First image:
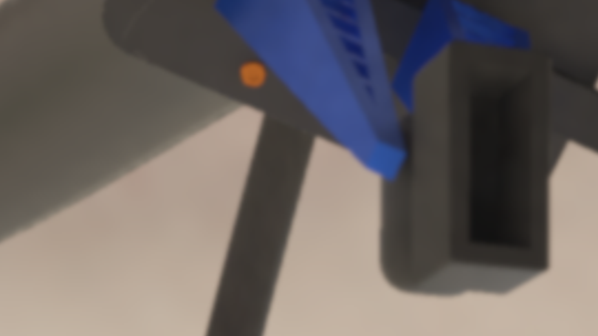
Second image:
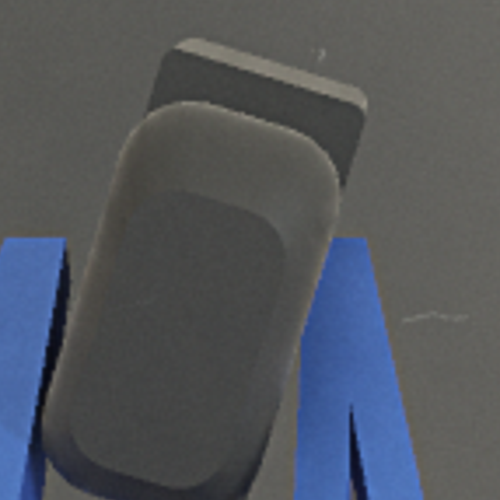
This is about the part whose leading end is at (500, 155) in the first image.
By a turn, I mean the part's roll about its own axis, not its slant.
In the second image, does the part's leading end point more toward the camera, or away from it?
Away
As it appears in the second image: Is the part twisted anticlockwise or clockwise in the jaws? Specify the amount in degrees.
17° clockwise
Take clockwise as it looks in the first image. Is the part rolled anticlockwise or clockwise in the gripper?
Anticlockwise
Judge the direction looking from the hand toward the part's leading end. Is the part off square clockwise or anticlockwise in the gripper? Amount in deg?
17° clockwise
